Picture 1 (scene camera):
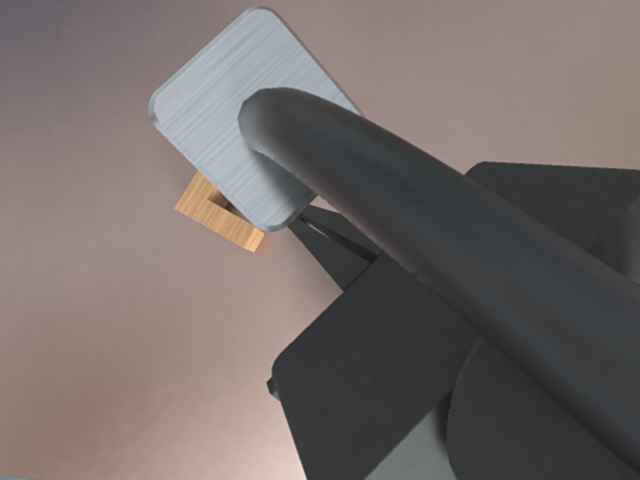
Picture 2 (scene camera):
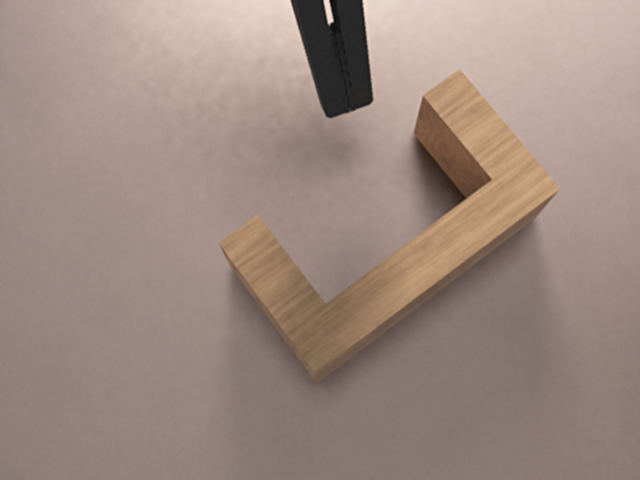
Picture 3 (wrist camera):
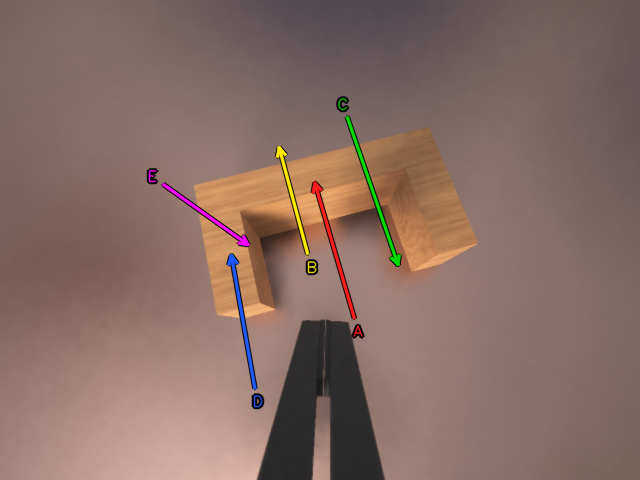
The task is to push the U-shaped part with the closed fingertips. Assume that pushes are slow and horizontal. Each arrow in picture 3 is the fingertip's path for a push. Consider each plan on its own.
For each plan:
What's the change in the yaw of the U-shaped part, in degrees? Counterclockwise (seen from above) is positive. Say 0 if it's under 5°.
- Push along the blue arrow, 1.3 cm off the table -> -18
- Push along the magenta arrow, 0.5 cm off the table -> 13
